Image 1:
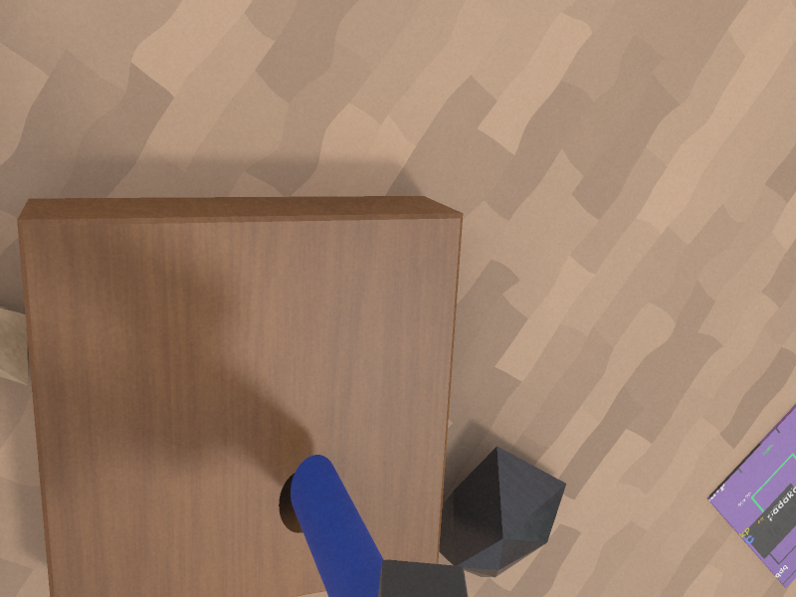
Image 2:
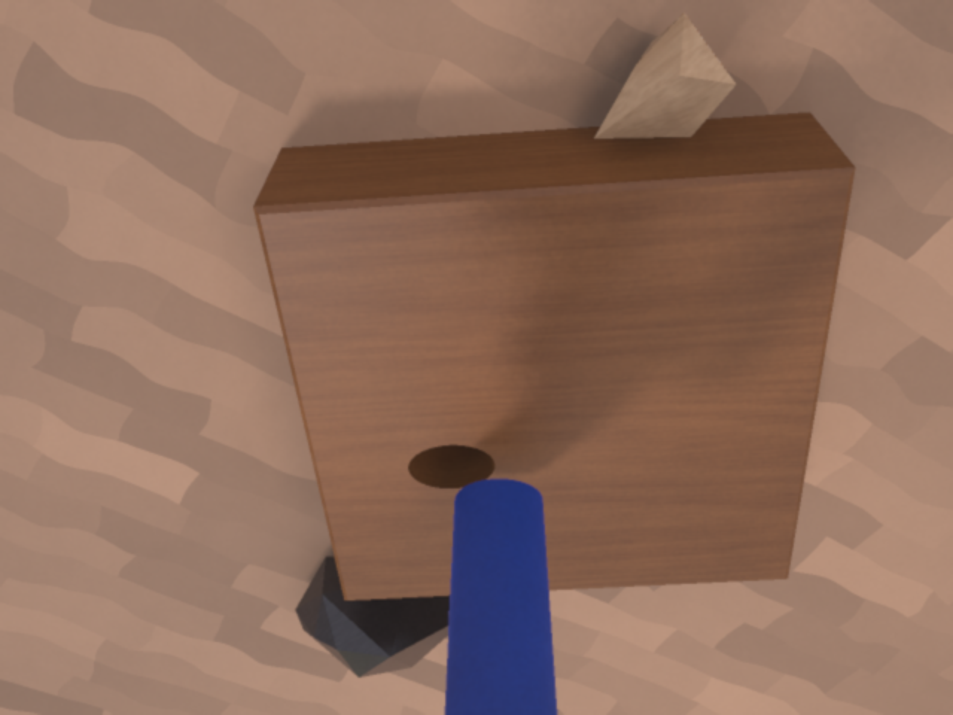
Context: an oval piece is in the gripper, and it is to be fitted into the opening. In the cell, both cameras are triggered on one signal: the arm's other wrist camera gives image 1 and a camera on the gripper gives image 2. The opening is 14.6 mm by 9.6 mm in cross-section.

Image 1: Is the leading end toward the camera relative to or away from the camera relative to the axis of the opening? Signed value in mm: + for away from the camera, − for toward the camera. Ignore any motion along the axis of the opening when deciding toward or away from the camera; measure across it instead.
-7
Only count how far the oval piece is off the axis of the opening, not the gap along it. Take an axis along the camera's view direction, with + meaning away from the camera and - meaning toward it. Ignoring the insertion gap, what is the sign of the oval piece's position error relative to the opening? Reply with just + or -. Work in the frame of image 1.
-
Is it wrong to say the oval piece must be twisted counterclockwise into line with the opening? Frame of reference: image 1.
No
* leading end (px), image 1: (313, 487)
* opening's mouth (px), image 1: (301, 501)
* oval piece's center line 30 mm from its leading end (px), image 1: (357, 581)
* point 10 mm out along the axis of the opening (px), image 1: (313, 528)
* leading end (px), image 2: (498, 500)
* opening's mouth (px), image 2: (451, 467)
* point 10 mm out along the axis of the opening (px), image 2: (449, 508)
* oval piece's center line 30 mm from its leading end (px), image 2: (500, 654)
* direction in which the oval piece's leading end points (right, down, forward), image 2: [0.00, -0.56, 0.83]
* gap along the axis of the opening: 8 mm
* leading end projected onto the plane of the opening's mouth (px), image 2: (498, 466)
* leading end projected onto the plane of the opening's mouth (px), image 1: (304, 467)
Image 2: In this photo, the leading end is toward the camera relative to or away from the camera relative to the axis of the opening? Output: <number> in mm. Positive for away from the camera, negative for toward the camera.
0
